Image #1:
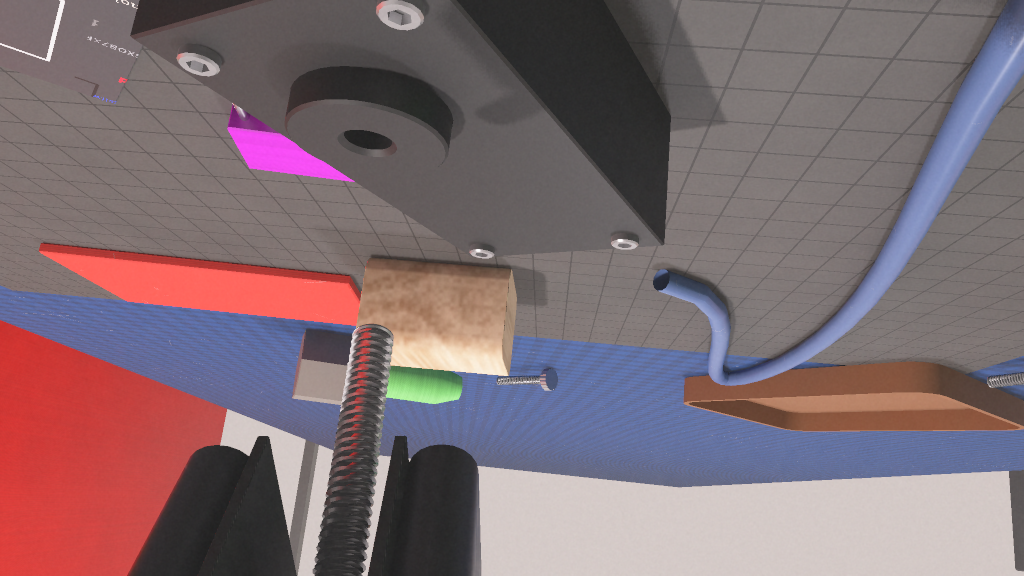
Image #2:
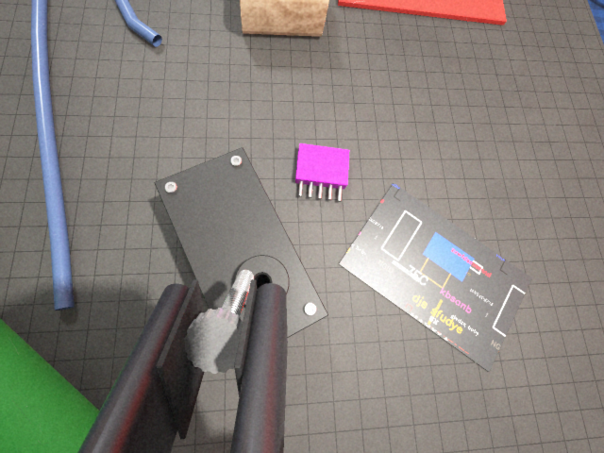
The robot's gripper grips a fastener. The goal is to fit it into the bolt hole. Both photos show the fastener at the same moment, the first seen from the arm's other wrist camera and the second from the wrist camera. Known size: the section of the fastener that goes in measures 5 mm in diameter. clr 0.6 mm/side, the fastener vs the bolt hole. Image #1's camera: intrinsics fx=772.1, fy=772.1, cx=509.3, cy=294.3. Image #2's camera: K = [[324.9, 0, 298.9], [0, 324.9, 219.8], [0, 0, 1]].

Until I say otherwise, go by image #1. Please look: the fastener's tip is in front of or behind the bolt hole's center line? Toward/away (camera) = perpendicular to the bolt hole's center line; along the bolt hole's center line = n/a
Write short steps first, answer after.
Leading end at (373, 335), bolt hole at (367, 143)
Gap along the axis ≈ 25.0 mm
Pushed straight in, it lands at (402, 144)
Its miss has a component of 5.9 px toward the viewer
Scale that way ≈ 3.31 px/mm
Offset = 5.9 / 3.31 = 1.8 mm
Answer: in front
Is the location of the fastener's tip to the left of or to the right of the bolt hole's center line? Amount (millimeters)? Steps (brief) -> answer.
Leading end at (373, 335), bolt hole at (367, 143)
Gap along the axis ≈ 25.0 mm
Pushed straight in, it lands at (402, 144)
Its miss has a component of 34.7 px to the right
Scale that way ≈ 7.96 px/mm
Offset = 34.7 / 7.96 = 4.4 mm
Answer: right, 4.4 mm
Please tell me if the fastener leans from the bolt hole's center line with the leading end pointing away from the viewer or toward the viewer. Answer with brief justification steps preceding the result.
If it were straight, the fastener would be seen about 79° from end-on
It's seen about 52° from end-on
Its rear end leans 79 - 52 = 27° toward the viewer, so its leading end points away from the viewer
Answer: away
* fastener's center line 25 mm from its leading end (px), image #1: (344, 536)
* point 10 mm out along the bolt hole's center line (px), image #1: (355, 216)
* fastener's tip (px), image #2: (246, 276)
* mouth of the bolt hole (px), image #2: (262, 282)
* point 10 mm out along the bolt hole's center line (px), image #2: (261, 279)
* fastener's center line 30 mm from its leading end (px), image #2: (223, 326)
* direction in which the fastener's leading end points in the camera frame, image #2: [0.00, -0.18, 0.98]
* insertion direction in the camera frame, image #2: [-0.10, 0.27, 0.96]
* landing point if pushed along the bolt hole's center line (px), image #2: (249, 284)
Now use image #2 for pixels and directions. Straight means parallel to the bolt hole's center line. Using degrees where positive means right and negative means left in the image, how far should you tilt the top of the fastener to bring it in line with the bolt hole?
5°
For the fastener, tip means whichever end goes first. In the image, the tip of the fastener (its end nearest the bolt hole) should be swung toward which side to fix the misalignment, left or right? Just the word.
left
